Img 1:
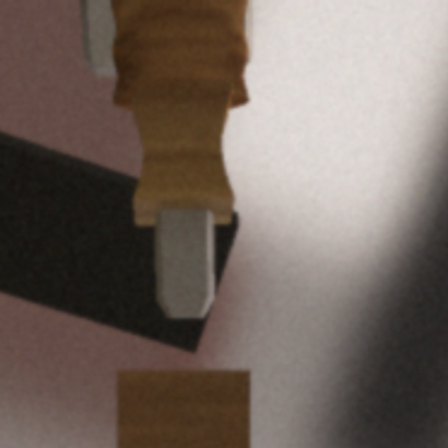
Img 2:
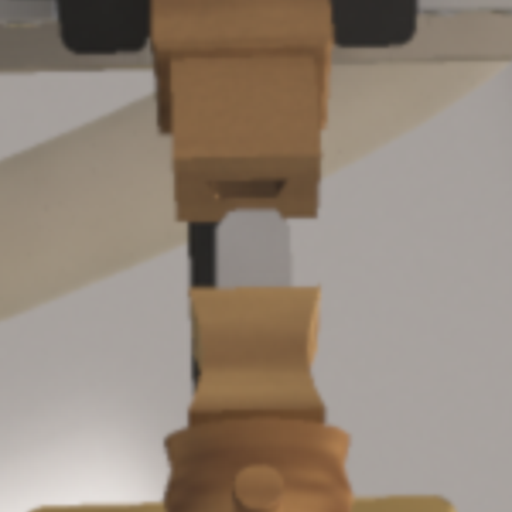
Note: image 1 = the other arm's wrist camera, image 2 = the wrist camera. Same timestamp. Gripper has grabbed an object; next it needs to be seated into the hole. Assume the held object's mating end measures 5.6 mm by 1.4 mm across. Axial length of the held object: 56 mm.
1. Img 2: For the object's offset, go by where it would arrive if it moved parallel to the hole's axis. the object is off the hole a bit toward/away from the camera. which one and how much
toward, 4 mm
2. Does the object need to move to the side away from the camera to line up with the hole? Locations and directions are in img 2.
Yes
